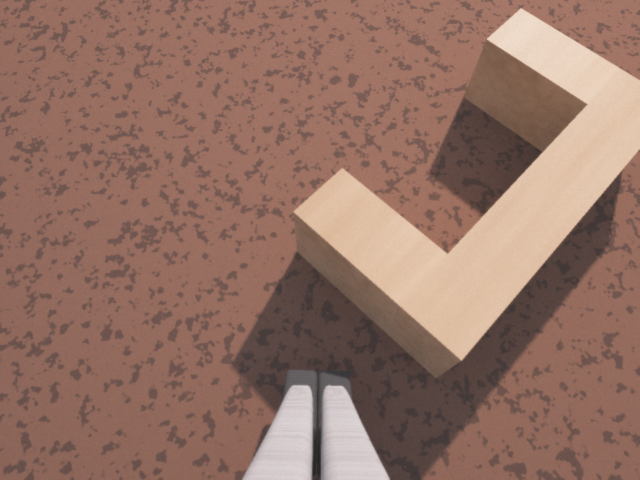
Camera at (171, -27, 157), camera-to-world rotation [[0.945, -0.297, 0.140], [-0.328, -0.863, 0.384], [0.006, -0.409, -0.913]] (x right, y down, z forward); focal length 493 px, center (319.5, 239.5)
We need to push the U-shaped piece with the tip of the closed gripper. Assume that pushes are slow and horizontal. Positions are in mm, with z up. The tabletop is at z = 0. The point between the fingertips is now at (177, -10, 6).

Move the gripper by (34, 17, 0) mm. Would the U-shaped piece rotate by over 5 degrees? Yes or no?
No
